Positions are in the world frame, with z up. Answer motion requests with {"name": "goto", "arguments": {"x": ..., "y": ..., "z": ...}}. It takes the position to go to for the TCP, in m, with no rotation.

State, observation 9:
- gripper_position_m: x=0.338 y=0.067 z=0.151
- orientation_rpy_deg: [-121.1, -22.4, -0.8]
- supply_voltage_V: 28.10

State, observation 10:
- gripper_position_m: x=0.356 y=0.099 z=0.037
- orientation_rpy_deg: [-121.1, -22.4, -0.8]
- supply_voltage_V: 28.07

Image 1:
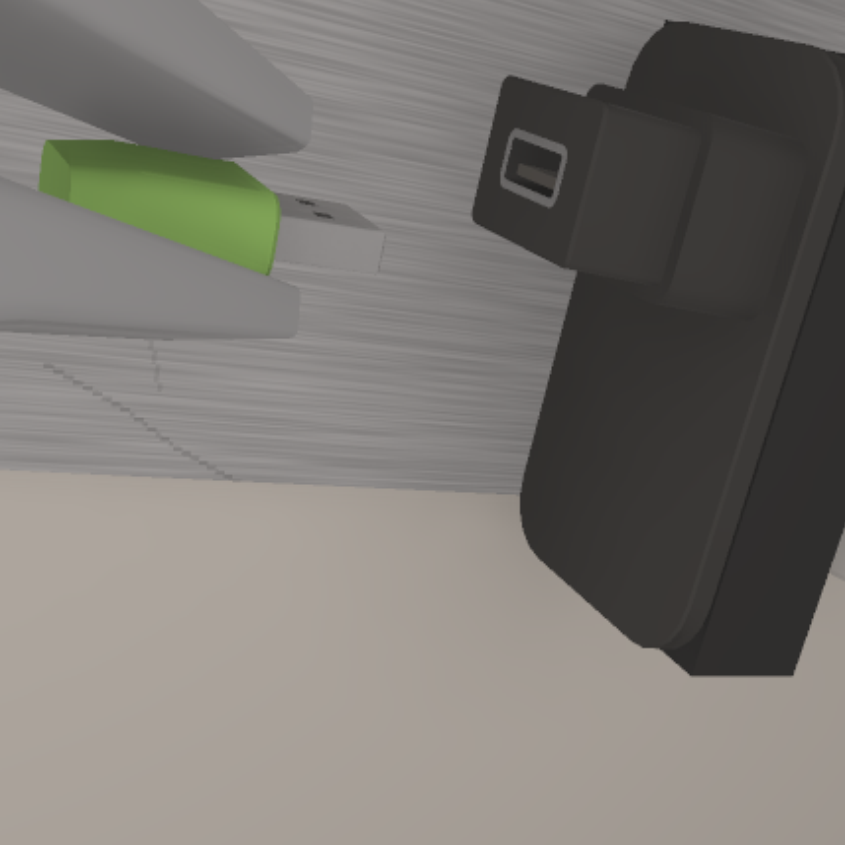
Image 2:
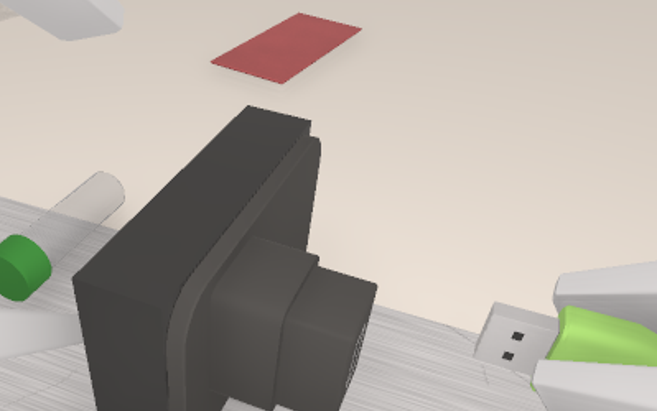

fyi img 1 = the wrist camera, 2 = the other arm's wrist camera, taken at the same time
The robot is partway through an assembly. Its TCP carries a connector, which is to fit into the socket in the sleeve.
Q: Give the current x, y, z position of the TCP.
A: x=0.356 y=0.099 z=0.037
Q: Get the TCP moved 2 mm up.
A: {"name": "goto", "arguments": {"x": 0.356, "y": 0.099, "z": 0.039}}
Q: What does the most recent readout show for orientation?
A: [-121.1, -22.4, -0.8]
